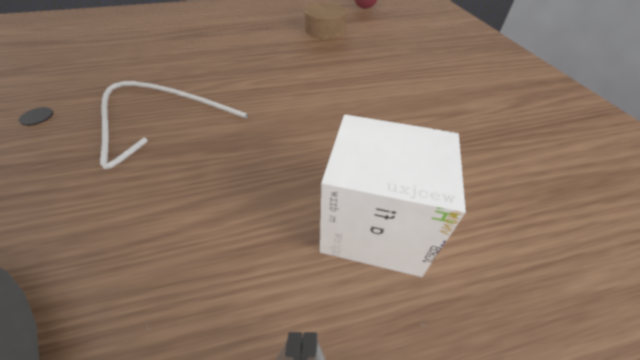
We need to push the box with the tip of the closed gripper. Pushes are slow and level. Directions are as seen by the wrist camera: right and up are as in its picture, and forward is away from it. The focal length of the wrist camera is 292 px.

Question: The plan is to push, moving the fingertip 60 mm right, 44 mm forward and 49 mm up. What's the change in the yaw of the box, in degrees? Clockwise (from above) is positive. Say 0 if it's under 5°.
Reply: -33

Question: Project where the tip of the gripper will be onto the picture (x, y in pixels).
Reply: (409, 220)

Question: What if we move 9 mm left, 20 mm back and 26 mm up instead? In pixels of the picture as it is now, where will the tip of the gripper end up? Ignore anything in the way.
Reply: (275, 306)
